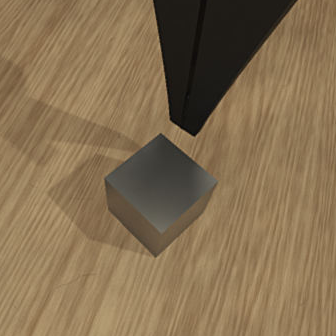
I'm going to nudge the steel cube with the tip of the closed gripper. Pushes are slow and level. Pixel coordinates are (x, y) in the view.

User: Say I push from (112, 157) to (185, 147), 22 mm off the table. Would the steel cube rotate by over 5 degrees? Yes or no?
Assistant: Yes

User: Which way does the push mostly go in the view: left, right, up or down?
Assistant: right
